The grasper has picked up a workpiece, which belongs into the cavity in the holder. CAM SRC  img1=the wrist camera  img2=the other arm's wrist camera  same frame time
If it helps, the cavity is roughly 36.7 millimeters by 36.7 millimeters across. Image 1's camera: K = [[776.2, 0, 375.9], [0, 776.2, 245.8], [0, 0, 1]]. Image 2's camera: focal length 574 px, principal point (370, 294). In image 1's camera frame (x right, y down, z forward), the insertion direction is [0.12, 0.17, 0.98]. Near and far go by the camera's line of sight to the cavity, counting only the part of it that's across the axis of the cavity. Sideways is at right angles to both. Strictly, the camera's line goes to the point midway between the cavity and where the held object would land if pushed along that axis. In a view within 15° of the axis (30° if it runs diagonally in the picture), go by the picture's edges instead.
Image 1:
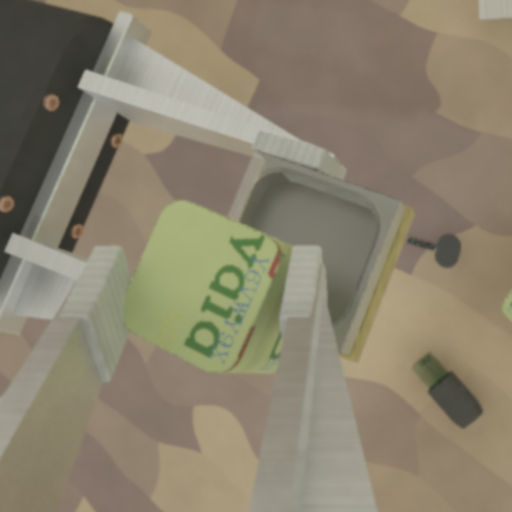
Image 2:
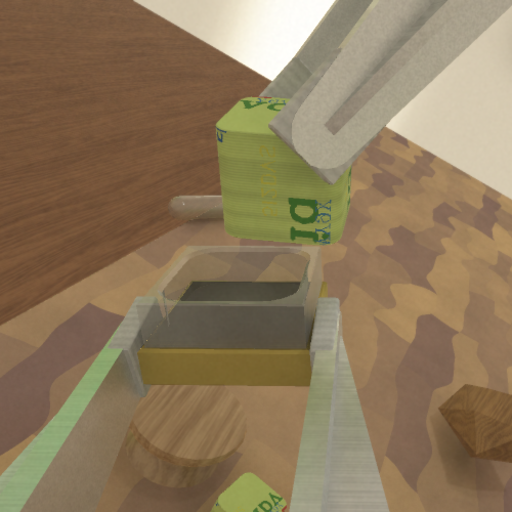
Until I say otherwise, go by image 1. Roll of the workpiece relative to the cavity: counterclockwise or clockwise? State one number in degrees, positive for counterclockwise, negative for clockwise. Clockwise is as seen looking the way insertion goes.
-3

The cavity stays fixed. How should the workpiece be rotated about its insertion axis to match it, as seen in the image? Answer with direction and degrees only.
counterclockwise 3 degrees

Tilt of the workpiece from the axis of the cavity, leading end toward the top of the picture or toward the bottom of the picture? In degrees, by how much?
5 deg up

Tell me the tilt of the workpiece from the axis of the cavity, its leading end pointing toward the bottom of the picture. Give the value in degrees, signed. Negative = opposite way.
-5

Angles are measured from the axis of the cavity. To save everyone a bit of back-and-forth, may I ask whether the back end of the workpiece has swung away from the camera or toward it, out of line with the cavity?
Away

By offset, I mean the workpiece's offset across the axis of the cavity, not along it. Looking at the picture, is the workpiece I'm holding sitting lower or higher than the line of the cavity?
lower

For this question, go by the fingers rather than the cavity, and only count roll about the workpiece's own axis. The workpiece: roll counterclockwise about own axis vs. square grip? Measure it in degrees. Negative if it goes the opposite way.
-24
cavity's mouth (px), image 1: (296, 247)
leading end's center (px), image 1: (253, 296)
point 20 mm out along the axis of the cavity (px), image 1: (278, 233)
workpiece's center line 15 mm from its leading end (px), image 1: (224, 290)
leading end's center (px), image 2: (290, 216)
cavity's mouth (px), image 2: (238, 271)
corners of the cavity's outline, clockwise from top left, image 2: (194, 248), (310, 249), (293, 299), (151, 298)
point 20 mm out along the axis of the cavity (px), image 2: (231, 203)
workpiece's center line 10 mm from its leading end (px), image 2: (290, 181)
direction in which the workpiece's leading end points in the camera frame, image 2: [-0.06, 0.83, 0.55]
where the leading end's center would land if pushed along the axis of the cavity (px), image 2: (294, 273)
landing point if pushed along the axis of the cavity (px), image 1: (271, 303)

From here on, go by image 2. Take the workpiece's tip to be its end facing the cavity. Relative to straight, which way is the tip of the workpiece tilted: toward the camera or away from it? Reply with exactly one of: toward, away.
away

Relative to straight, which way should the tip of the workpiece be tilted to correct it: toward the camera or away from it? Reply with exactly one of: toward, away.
toward
